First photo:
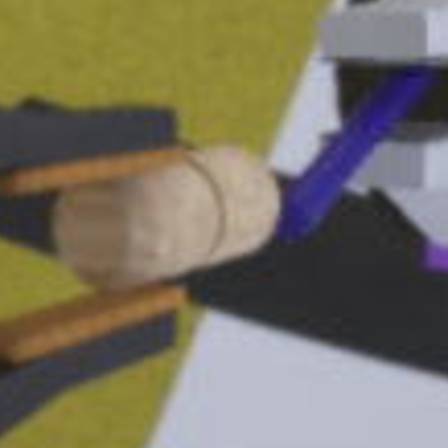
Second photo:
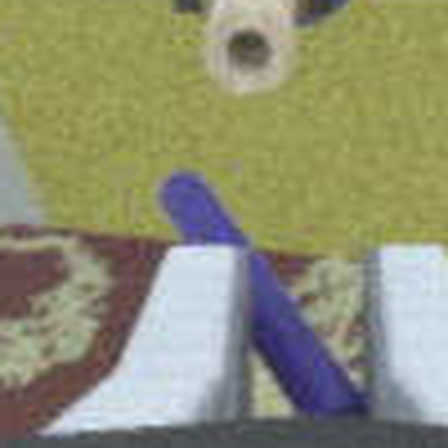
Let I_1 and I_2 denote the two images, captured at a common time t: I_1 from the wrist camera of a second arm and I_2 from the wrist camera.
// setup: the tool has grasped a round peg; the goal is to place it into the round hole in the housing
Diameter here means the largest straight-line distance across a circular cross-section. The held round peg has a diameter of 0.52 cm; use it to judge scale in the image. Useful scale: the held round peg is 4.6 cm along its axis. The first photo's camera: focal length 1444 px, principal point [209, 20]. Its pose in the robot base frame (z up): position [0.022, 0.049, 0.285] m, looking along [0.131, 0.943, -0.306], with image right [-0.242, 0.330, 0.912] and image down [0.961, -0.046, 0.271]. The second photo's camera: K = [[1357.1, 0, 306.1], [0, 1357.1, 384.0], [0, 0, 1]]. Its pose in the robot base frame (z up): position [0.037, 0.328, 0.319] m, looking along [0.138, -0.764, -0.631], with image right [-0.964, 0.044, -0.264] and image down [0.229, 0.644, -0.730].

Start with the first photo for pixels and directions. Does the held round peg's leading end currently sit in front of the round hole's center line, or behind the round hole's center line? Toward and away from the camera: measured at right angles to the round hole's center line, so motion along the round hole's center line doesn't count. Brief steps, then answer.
The first photo: tip at [287, 220], round hole at [229, 200]
The second photo: tip at [183, 194], round hole at [248, 51]
Let g be the gap along the axis, d the offset away from the first photo's camera, and s the offset downward in the first photo
s ≈ 3.6 mm
In the first photo it looks 5.9 mm out along the axis: 0.48 g - 0.88 d + 0.02 s = 5.9
In the second photo it looks 15.0 mm out along the axis: 0.3 g + 0.94 d - 0.15 s = 15.0
Solving: g = 26.8 mm, d = 8.0 mm
So: Behind

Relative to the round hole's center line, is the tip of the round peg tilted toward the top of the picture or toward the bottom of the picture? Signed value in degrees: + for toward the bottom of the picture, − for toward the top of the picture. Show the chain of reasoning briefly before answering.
Tip at [287, 220]
30 mm back along its center line: [375, 117]
If it were straight, that would be at [383, 192]
The difference has a component of 74.3 px toward the top of the picture
At about 7.5 px/mm, that's 74.3 / 7.5 = 9.9 mm
Its rear end leans asin(9.9 / 30) = 19° that way, so its tip points toward the bottom of the picture
So: 19
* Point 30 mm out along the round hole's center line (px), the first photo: [350, 171]
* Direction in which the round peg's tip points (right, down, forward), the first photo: [-0.44, 0.34, -0.83]
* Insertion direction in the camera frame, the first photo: [-0.48, 0.00, -0.88]
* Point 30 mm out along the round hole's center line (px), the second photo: [236, 144]
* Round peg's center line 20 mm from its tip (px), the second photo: [242, 279]
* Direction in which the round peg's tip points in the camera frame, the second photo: [-0.34, -0.50, 0.80]
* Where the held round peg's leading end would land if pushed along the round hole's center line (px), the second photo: [201, 105]
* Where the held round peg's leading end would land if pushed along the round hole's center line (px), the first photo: [170, 253]
